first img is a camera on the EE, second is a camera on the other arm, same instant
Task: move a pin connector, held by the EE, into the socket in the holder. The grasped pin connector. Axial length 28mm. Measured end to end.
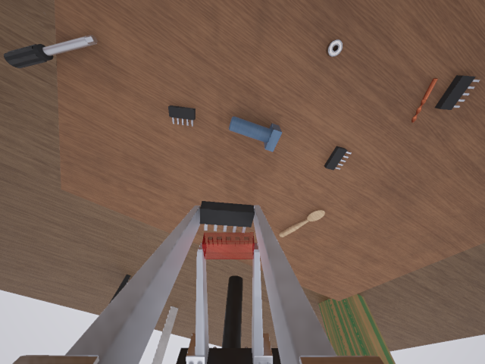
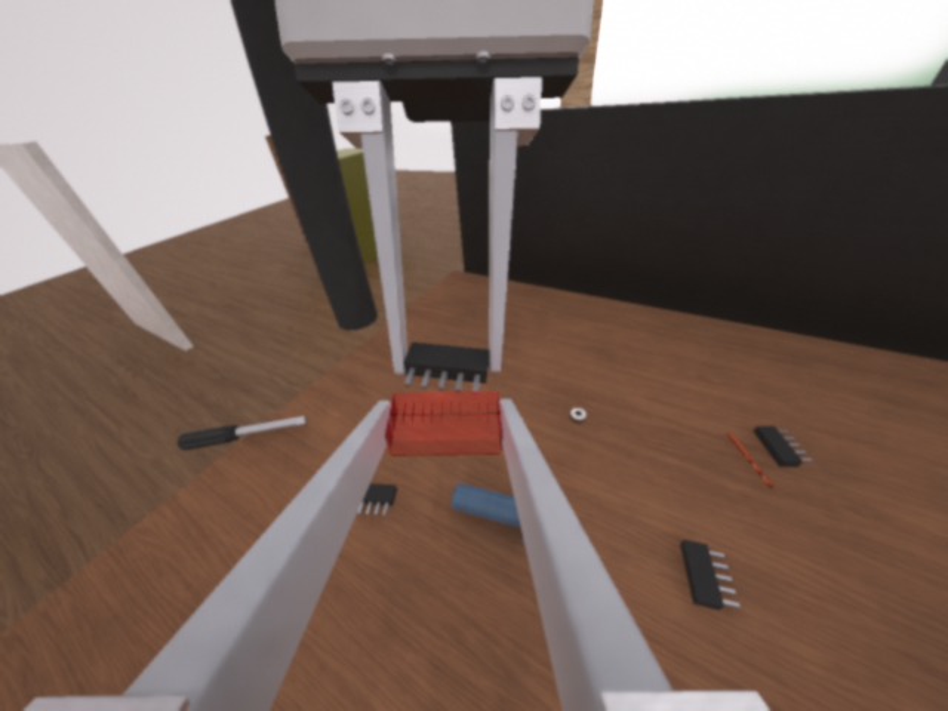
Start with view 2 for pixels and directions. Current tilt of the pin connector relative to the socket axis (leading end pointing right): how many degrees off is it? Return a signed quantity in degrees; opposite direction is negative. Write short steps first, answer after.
Leading end at (440,389)
20 mm back along its center line: (448,361)
If it were straight, that would be at (442,361)
The difference has a component of 5.6 px right
At about 1.96 px/mm, that's 5.6 / 1.96 = 2.9 mm
Its rear end leans asin(2.9 / 20) = 8° that way, so its leading end points left
Answer: -8

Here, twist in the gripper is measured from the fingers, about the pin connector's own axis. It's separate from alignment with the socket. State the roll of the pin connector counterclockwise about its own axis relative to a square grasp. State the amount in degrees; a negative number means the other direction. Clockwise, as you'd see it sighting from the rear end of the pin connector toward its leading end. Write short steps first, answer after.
Across its leading end, its midline runs from (404,385) to (477,393)
Square in the fingers, that would run from (404,386) to (477,392)
So it's rolled about 2° counterclockwise
Answer: 2

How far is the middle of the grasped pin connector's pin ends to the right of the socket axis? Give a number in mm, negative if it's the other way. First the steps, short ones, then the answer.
Leading end at (440,389), socket at (446,401)
Gap along the axis ≈ 8.4 mm
Pushed straight in, it lands at (439,403)
Its miss has a component of 6.5 px left
Scale that way ≈ 2.26 px/mm
Offset = 6.5 / 2.26 = 2.9 mm
Answer: -2.9

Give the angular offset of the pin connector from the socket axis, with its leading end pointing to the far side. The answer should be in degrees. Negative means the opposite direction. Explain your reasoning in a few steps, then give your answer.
Leading end at (440,389)
20 mm back along its center line: (448,361)
If it were straight, that would be at (442,361)
The difference has a component of 0.4 px to the near side
At about 1.49 px/mm, that's 0.4 / 1.49 = 0.3 mm
Its rear end leans asin(0.3 / 20) = 1° that way, so its leading end points to the far side
Answer: 1

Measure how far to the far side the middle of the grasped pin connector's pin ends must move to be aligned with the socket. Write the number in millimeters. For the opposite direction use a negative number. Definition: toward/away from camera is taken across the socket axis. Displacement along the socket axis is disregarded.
-1.4
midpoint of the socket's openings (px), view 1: (228,237)
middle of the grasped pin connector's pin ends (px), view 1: (224,230)
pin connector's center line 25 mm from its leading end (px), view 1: (227,209)
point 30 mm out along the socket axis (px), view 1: (227,213)
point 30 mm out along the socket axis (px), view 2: (448,357)
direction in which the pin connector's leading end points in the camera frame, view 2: [-0.14, 0.63, -0.76]
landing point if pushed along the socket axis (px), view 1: (225,236)
